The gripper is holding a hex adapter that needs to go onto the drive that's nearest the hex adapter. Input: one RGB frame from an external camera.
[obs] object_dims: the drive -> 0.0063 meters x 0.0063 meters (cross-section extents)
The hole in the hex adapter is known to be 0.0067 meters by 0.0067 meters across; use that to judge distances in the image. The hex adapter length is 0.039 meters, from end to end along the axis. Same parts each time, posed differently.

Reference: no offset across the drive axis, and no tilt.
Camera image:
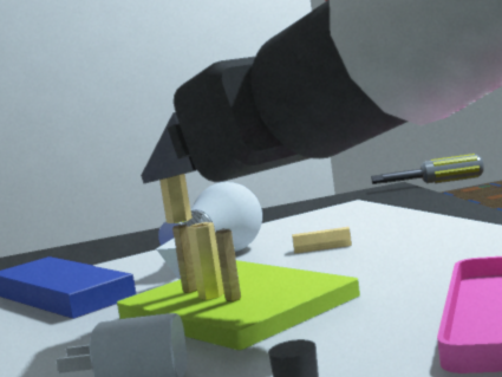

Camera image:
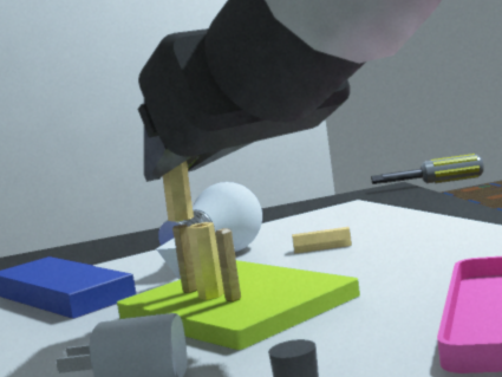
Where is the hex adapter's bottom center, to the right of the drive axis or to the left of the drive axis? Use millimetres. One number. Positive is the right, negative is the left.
1.0
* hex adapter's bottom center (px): (180, 219)
